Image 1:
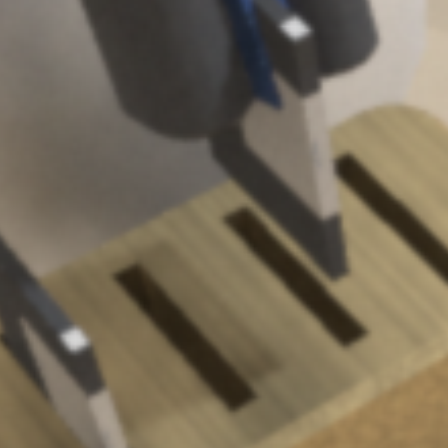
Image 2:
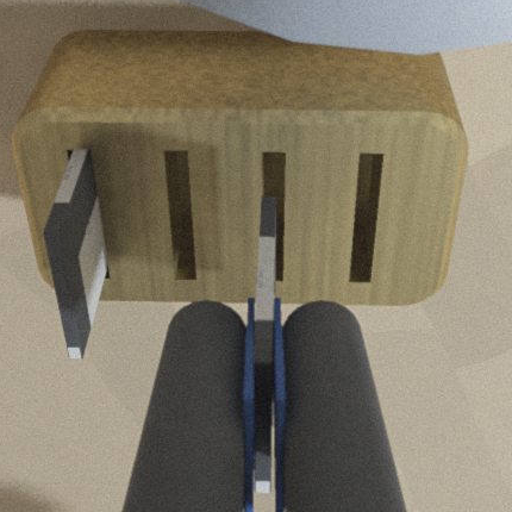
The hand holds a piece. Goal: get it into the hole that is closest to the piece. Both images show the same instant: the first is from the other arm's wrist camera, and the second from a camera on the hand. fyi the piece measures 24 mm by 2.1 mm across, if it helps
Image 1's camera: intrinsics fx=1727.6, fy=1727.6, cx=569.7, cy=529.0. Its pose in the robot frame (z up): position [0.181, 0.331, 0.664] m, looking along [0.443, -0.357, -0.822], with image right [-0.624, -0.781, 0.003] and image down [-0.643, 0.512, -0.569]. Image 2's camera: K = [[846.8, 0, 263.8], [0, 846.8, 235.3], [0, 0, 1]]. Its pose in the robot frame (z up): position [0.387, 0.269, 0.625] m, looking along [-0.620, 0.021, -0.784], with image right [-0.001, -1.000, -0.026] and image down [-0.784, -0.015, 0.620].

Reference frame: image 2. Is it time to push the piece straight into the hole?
Yes. It's lined up and straight, so guide it straight in.

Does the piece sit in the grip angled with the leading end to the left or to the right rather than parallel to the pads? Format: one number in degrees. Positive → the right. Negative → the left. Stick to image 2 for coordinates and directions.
1
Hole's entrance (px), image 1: [293, 274]
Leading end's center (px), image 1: [279, 216]
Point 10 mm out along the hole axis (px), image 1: [281, 211]
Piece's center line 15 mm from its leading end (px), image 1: [259, 110]
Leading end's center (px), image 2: [268, 261]
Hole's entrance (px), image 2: [273, 220]
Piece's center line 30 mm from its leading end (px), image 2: [263, 419]
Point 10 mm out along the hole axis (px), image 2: [271, 261]
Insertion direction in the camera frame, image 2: [0.03, -0.62, 0.78]
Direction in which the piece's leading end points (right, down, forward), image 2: [0.03, -0.62, 0.79]
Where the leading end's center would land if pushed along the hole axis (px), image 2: [270, 221]
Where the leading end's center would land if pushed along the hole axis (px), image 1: [291, 277]

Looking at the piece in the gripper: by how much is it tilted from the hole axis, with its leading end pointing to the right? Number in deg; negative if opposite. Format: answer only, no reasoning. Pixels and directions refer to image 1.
0
